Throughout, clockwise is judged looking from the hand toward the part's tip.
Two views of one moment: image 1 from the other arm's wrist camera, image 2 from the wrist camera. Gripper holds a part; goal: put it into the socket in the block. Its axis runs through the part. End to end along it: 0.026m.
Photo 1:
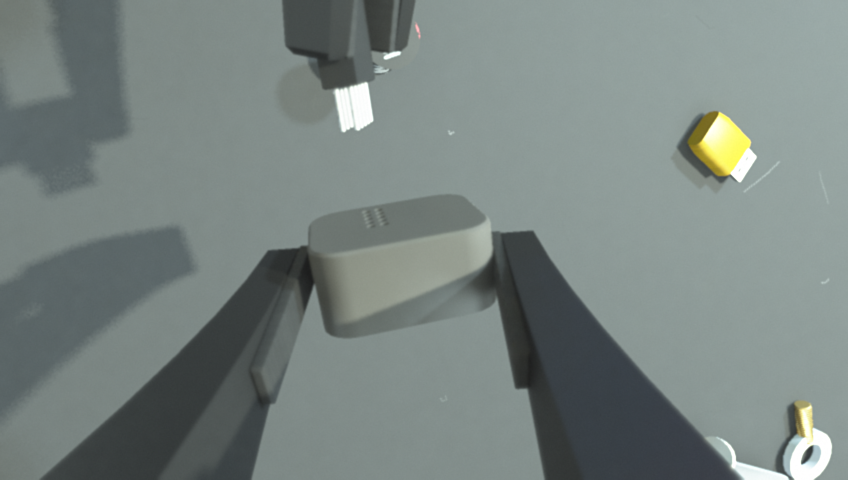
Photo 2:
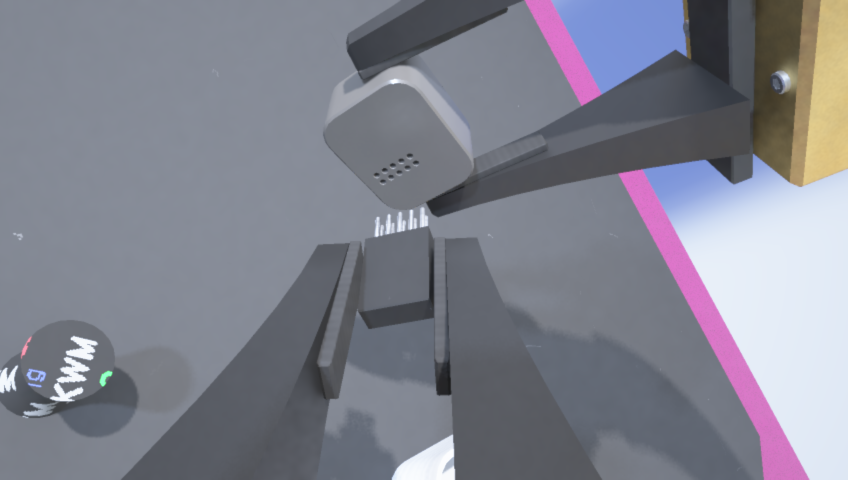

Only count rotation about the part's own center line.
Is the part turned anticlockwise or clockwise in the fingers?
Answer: Anticlockwise
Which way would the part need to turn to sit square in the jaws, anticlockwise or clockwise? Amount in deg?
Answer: Clockwise, 12°
